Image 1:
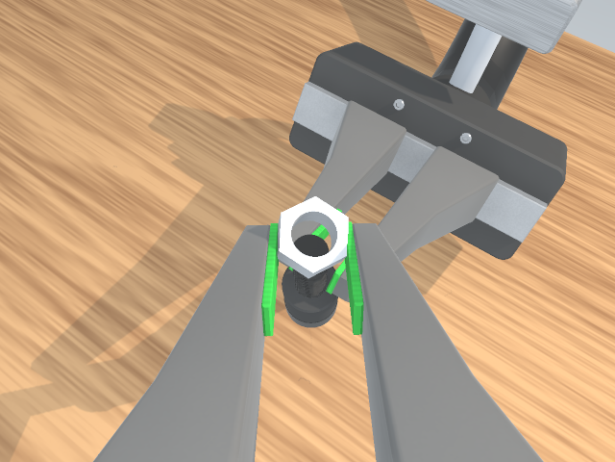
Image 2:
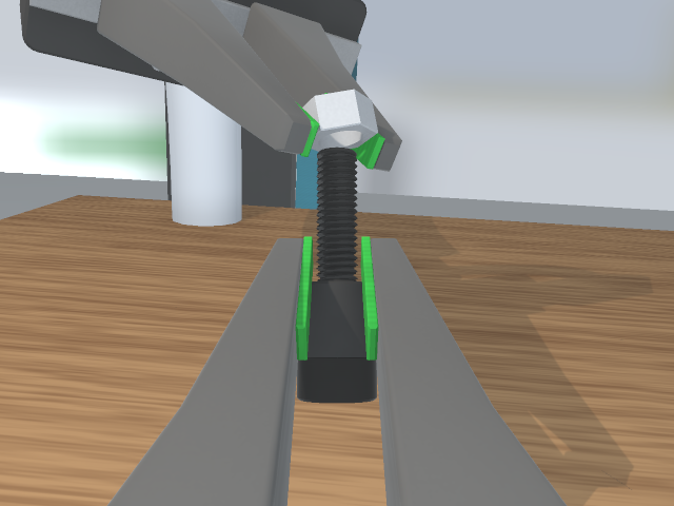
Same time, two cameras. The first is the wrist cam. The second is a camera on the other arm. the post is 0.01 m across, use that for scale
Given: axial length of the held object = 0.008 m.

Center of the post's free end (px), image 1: (309, 251)
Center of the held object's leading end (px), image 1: (309, 241)
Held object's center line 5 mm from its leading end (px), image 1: (312, 237)
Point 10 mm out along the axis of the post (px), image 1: (309, 238)
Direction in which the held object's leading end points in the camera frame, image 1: [-0.13, 0.24, 0.96]
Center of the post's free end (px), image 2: (337, 153)
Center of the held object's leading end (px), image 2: (340, 139)
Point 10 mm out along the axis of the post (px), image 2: (337, 113)
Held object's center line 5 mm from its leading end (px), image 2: (337, 120)
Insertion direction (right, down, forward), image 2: [0.00, 0.99, -0.15]
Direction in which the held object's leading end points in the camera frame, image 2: [0.17, 0.97, -0.16]
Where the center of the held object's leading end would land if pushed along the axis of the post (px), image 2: (340, 151)
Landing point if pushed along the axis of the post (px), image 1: (309, 245)
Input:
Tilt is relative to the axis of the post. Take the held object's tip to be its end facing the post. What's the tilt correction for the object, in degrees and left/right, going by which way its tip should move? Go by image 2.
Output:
10° left
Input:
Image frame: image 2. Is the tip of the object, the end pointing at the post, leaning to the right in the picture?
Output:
Yes
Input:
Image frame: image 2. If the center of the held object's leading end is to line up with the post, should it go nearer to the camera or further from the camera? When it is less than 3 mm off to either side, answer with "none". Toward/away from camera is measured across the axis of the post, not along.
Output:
none
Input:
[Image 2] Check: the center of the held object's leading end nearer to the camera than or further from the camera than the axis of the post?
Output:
Nearer
